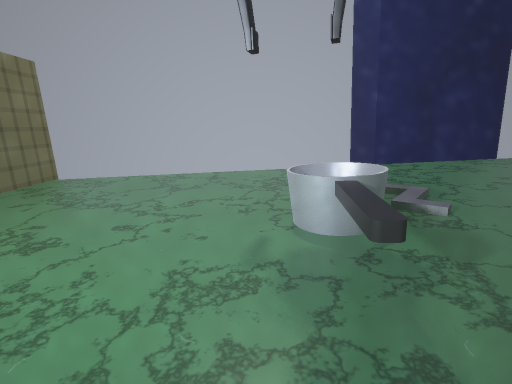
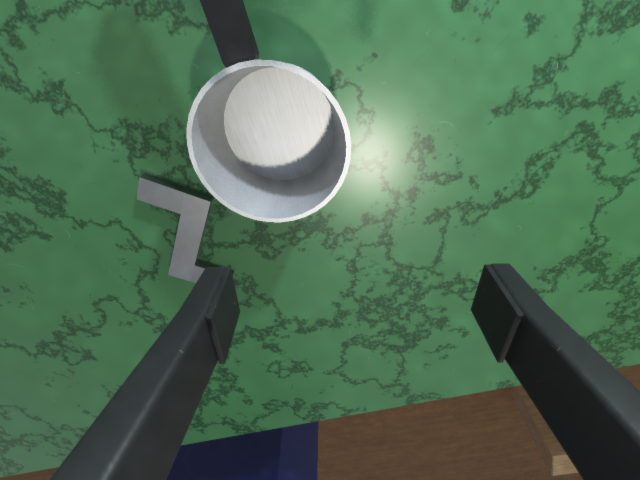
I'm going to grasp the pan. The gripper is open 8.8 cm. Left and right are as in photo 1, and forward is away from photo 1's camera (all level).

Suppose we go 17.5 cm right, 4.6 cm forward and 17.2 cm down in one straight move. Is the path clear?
Yes.
